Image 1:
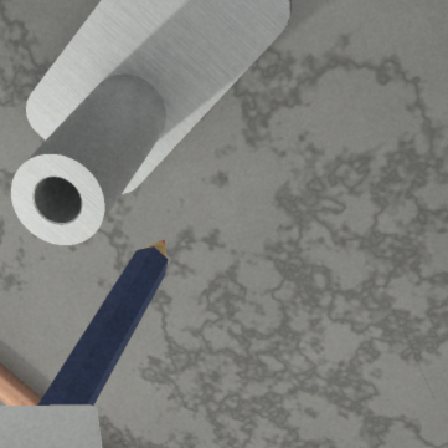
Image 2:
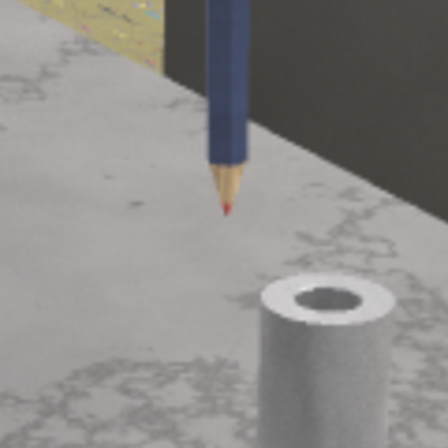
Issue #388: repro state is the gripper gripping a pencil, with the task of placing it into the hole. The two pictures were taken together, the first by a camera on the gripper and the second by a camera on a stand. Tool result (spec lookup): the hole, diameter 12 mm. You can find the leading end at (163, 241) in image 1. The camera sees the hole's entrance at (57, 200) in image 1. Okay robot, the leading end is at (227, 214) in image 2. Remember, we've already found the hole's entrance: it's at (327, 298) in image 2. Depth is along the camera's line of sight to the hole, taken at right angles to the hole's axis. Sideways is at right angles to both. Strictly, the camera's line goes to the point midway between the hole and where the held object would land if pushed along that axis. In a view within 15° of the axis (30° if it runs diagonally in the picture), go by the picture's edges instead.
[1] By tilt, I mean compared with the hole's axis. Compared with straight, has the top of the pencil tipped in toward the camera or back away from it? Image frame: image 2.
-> It has tipped 2 degrees in toward the camera.
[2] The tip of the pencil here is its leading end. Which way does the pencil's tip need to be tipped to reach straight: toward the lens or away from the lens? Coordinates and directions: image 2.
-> Toward the lens, by 2°.
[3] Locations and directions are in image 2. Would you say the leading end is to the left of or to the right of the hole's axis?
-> Left
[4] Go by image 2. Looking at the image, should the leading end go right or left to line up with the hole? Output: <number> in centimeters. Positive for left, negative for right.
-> -1.88
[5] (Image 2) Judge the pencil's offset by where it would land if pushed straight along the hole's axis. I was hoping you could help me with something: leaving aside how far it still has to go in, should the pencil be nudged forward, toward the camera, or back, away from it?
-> forward
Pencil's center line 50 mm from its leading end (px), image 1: (93, 359)
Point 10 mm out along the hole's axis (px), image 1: (42, 219)
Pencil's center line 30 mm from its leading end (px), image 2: (227, 60)
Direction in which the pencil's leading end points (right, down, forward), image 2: [0.01, 0.92, 0.40]
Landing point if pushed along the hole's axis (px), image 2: (226, 252)
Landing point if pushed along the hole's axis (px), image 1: (171, 226)
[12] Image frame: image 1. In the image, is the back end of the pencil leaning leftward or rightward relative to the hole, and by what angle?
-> Leftward, 2°
